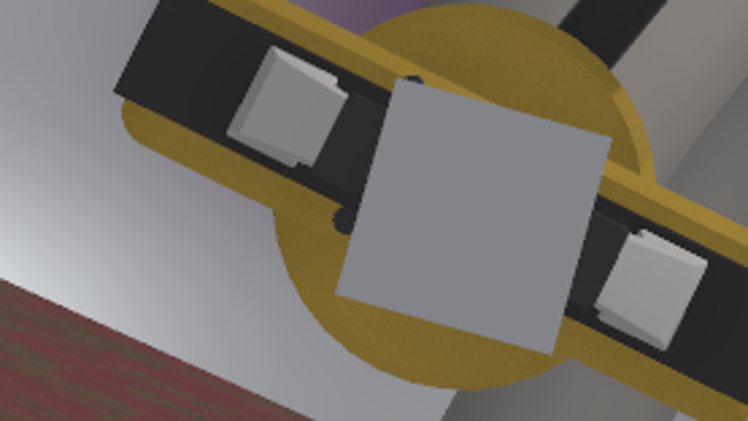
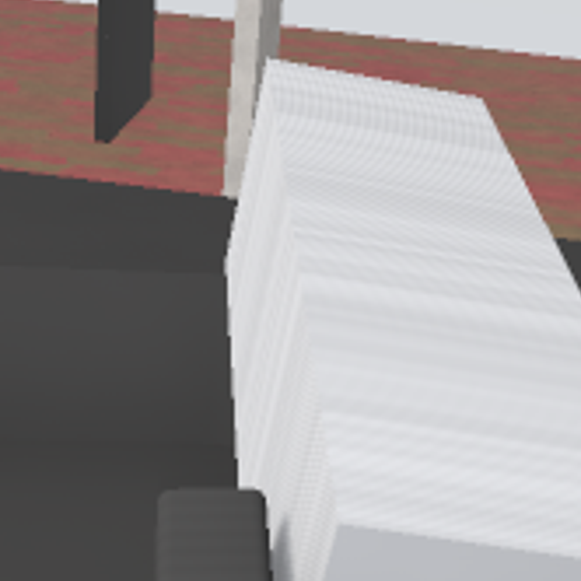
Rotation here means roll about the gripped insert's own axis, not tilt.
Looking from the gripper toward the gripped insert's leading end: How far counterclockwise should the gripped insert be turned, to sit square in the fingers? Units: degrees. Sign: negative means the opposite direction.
11

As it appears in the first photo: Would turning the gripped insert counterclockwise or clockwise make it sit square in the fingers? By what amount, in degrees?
clockwise, 11°

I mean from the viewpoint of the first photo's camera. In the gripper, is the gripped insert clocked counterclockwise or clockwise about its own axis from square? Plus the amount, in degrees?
counterclockwise, 11°
